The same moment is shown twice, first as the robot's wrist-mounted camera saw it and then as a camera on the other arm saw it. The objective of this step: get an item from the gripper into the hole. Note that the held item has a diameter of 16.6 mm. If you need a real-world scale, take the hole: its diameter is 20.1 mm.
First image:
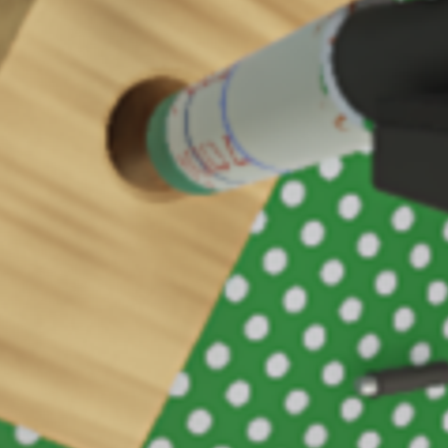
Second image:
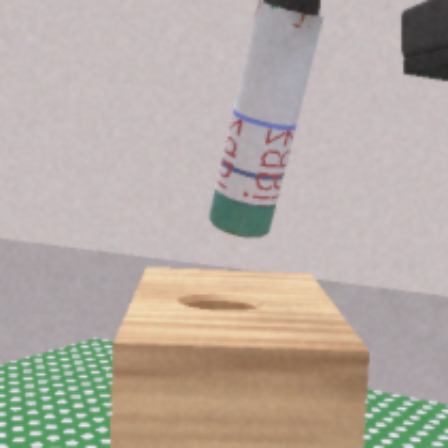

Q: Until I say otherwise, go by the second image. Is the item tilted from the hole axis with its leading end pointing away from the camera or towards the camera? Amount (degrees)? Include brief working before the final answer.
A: If it were straight, the item would be seen about 84° from end-on
It's seen about 72° from end-on
Its back end leans 84 - 72 = 12° towards the camera, so its leading end points away from the camera
Answer: Away, 12 deg
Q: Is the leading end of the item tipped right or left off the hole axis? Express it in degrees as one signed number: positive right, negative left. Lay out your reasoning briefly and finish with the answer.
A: Leading end at [238, 227]
50 mm back along its center line: [283, 39]
If it were straight, that would be at [247, 34]
The difference has a component of 35.6 px right
At about 3.96 px/mm, that's 35.6 / 3.96 = 9.0 mm
Its back end leans asin(9.0 / 50) = 10° that way, so its leading end points left
Answer: -10
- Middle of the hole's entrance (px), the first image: [163, 135]
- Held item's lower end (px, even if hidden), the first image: [195, 143]
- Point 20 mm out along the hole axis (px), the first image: [216, 150]
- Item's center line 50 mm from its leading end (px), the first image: [353, 78]
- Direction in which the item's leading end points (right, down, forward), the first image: [-0.36, 0.28, 0.89]
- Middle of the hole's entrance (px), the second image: [221, 301]
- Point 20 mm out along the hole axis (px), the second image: [224, 227]
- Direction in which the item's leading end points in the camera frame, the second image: [-0.23, 0.92, 0.31]
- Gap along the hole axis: 20.0 mm
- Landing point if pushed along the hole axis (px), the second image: [235, 302]
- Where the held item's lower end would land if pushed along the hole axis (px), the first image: [144, 128]
